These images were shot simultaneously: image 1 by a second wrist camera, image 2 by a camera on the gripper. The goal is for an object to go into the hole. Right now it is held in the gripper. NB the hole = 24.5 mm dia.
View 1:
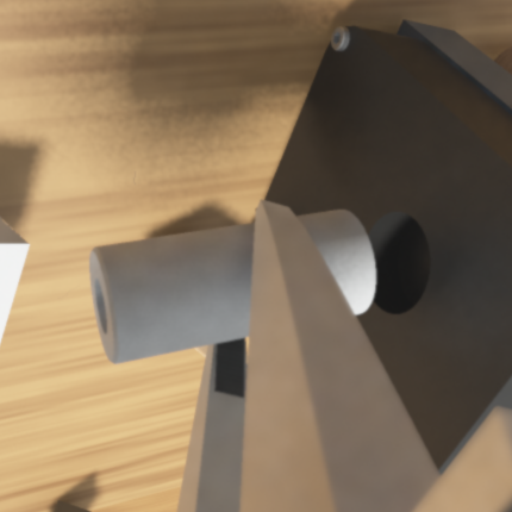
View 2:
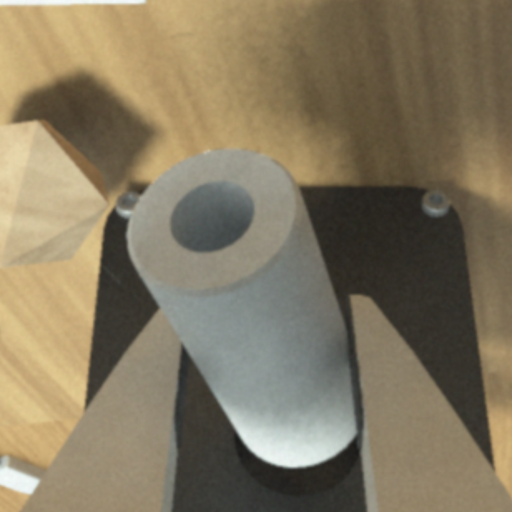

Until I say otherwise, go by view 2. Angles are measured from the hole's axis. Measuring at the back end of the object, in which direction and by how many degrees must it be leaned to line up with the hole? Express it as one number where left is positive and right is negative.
-13°

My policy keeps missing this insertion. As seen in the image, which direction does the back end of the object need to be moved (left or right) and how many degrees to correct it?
Right, 13 degrees
